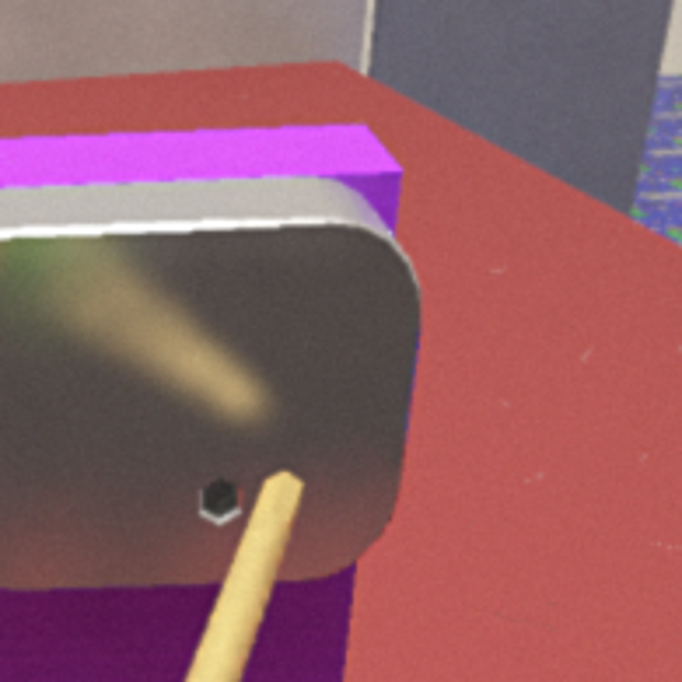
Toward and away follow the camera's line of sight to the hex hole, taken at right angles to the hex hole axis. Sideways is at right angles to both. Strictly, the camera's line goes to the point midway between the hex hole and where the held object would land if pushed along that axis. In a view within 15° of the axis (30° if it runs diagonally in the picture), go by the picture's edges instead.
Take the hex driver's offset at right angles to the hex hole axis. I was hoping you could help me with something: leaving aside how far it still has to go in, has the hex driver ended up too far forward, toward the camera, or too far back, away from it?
forward
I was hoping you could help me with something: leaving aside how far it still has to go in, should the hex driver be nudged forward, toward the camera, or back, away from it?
back
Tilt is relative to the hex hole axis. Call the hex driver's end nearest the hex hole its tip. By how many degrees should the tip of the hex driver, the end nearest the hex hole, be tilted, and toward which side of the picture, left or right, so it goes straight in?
15.5° to the left
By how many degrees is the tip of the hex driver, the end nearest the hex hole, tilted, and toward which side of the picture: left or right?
15.5° to the right
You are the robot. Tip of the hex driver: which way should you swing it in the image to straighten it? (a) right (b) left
b
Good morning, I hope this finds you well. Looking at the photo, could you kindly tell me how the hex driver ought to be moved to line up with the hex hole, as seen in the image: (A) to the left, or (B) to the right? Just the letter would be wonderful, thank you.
A
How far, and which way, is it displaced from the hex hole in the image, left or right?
6 mm right
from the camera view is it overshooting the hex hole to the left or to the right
to the right
